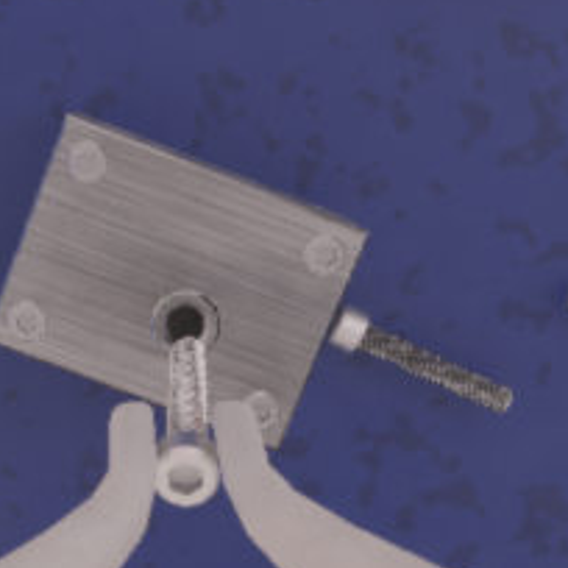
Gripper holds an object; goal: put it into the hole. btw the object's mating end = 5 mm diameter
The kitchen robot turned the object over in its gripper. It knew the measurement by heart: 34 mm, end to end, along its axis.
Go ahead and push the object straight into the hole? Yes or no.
No. Swing the object's back end 2° right and 13° up in the image, pivoting on its tip. Then push it straight in.
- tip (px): (189, 353)
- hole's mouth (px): (185, 325)
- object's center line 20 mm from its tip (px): (187, 421)
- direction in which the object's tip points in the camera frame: [0.05, -0.41, 0.91]
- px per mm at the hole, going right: 6.6
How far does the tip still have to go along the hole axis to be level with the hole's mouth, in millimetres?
Unclear from nearly end-on: roughly 16 to 37 mm. A look from the side would settle it.
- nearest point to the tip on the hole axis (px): (189, 350)
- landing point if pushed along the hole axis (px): (185, 328)
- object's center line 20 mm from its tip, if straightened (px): (194, 385)
